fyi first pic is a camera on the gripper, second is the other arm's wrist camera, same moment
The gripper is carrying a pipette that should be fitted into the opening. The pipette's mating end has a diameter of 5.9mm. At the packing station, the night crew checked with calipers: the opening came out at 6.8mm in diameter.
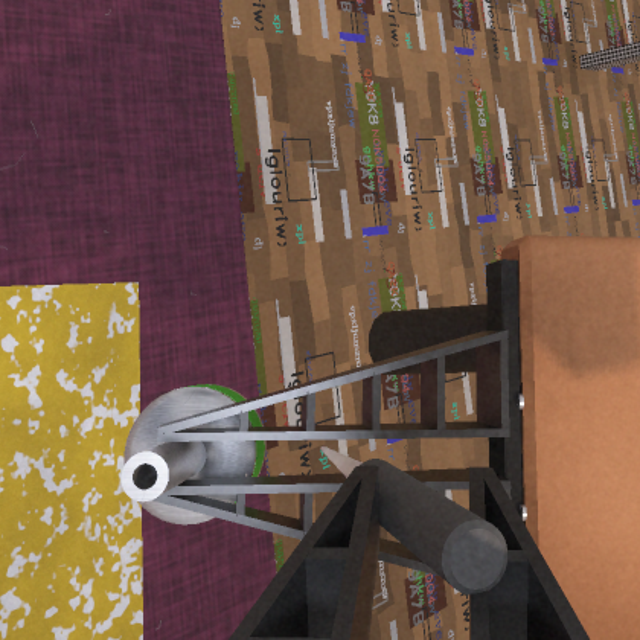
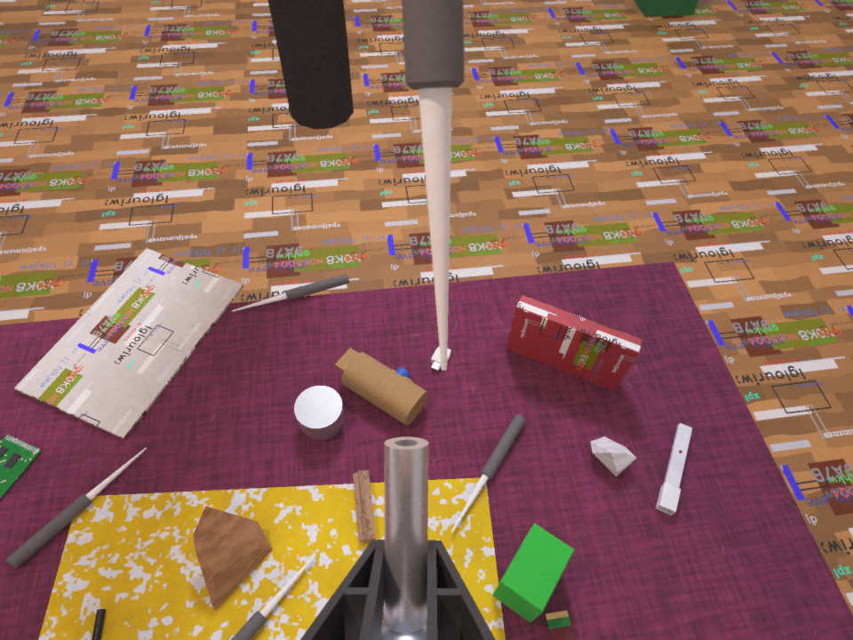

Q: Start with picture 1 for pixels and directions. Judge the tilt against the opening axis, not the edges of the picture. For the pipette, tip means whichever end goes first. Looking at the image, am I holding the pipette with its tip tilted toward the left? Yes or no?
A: Yes
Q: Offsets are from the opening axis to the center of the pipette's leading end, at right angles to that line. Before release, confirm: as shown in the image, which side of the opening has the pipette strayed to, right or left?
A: Right
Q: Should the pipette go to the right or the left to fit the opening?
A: It should go to the left.
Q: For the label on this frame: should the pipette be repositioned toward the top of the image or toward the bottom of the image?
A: Bottom
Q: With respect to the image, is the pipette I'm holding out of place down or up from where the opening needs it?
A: up
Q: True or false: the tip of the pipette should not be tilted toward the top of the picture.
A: True
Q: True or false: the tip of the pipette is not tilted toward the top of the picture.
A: False
